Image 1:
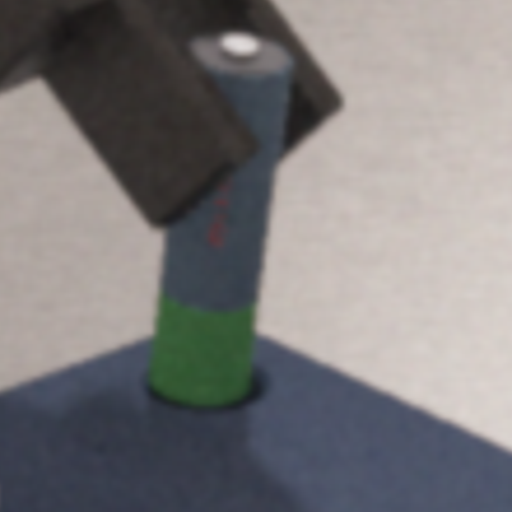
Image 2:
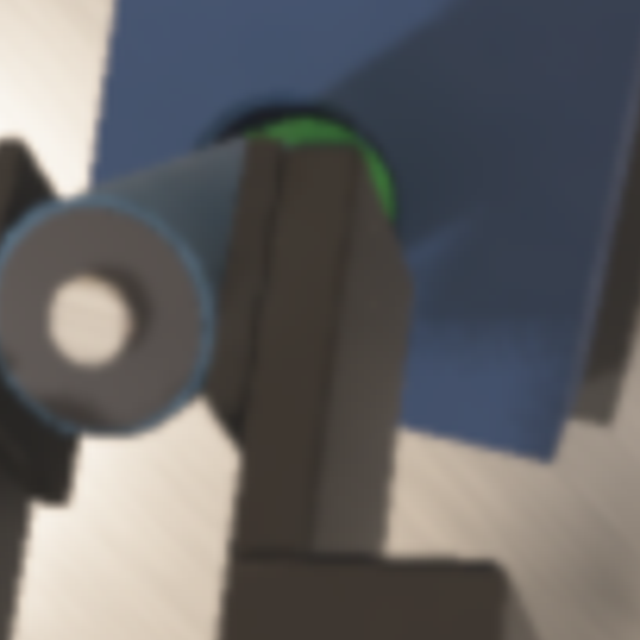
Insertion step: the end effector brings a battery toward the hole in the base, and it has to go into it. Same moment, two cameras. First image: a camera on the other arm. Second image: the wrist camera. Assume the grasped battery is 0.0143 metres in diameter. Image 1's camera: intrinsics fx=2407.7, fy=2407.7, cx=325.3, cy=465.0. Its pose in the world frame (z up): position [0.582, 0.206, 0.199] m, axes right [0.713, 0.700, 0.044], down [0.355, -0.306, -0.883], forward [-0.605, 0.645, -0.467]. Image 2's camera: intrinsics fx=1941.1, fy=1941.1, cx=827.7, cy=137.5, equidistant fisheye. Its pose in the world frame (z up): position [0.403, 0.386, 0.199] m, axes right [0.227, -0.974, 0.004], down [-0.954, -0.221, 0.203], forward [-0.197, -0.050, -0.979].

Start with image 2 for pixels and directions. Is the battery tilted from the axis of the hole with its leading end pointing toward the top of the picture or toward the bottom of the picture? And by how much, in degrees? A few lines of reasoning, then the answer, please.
Leading end at [310, 207]
50 mm back along its center line: [95, 319]
If it were straight, that would be at [95, 414]
The difference has a component of 94.2 px toward the top of the picture
At about 16.81 px/mm, that's 94.2 / 16.81 = 5.6 mm
Its tail end leans asin(5.6 / 50) = 6° that way, so its leading end points toward the bottom of the picture
Answer: down, 6°
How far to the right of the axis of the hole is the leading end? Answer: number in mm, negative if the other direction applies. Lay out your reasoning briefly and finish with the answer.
Leading end at [310, 207], hole at [288, 204]
Gap along the axis ≈ 0.9 mm
Pushed straight in, it lands at [312, 205]
Its miss has a component of 24.0 px to the right
Scale that way ≈ 11.67 px/mm
Offset = 24.0 / 11.67 = 2.1 mm
Answer: 2.1
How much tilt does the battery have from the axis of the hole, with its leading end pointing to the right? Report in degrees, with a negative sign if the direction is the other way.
-1
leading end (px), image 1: [198, 381]
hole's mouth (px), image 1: [206, 382]
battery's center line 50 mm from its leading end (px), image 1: [238, 53]
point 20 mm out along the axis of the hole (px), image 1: [209, 252]
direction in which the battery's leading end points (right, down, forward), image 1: [-0.13, 0.84, 0.52]
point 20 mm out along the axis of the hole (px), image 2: [217, 270]
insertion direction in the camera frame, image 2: [0.00, -0.20, 0.98]
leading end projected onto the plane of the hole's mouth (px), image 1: [198, 387]
